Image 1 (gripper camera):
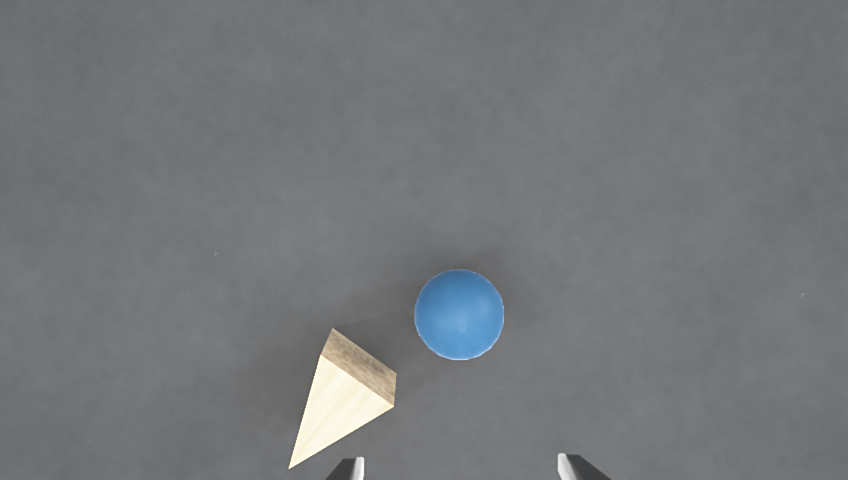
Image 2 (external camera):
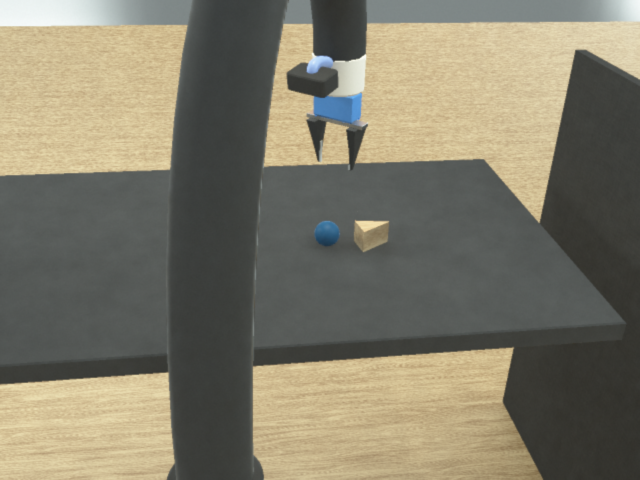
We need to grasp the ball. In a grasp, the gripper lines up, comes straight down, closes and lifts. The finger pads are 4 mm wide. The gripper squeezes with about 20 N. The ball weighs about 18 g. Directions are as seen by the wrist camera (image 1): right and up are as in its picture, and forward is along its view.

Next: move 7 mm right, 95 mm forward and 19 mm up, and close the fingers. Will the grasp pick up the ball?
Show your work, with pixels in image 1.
Open fingertips: (404, 328) and (521, 327)
Their height above the table: 35 mm
Way in: clear.
The fingers overlap it by 3 mm from their tips.
They meet a corner or a slope.
That's too steep for friction to hold.
Answer: No

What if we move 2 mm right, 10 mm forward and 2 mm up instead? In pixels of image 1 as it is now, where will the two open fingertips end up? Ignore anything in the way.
(374, 443) and (555, 440)
